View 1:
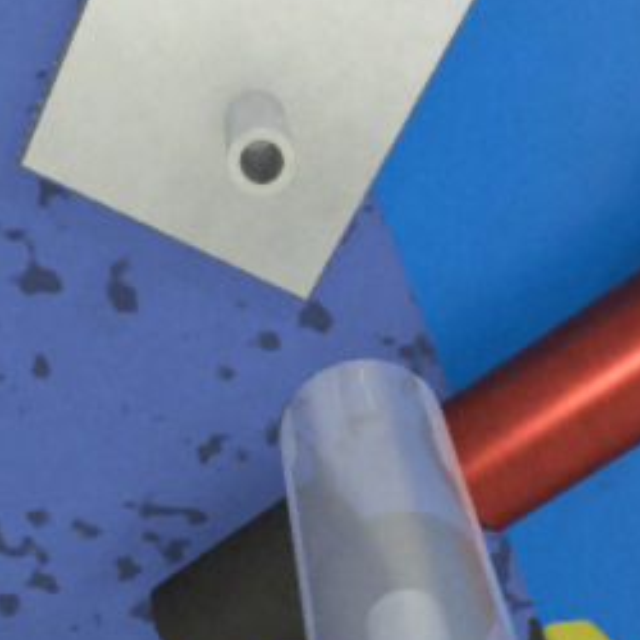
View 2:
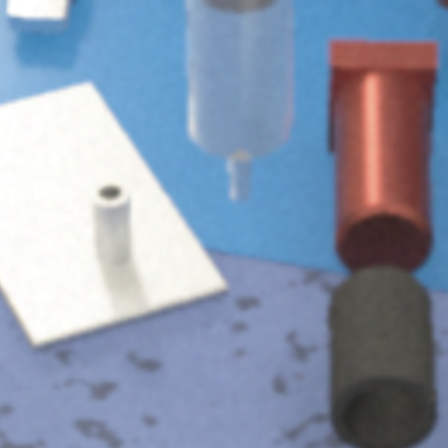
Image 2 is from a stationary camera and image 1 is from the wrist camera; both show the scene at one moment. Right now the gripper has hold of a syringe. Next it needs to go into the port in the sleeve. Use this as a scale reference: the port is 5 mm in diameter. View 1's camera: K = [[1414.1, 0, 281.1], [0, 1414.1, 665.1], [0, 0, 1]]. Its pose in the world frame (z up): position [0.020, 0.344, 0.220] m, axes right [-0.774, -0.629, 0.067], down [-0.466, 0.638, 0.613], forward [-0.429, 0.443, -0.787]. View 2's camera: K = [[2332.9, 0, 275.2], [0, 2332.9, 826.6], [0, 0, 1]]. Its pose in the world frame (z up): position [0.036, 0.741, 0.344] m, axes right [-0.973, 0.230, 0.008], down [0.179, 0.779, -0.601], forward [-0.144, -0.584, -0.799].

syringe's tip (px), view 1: (347, 374)
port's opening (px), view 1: (261, 162)
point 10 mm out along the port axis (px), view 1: (267, 193)
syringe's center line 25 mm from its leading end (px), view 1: (372, 480)
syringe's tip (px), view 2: (240, 196)
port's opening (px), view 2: (110, 192)
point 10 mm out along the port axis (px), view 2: (107, 148)
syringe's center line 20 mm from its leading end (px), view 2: (240, 105)
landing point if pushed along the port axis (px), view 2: (240, 216)
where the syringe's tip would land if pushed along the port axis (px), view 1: (343, 357)
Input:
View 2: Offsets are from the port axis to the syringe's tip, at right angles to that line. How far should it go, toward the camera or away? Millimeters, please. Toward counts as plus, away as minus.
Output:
-7.9 mm
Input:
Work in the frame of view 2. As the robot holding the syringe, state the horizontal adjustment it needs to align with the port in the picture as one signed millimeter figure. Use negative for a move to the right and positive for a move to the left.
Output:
+24.6 mm
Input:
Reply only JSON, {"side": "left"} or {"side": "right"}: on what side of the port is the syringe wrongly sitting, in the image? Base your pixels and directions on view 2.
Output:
{"side": "right"}
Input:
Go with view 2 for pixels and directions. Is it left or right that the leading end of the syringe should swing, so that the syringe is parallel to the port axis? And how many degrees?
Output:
0°
